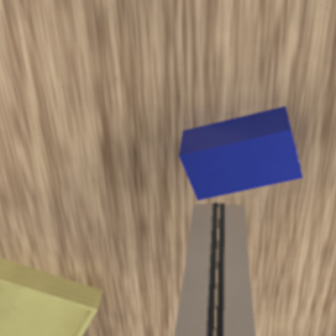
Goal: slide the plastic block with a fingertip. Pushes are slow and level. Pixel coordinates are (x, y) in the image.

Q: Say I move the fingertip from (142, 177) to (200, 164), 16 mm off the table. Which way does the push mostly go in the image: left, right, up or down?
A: right

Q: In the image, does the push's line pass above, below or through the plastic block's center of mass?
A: Through it

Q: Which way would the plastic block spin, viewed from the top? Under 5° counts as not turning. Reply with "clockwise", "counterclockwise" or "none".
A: none
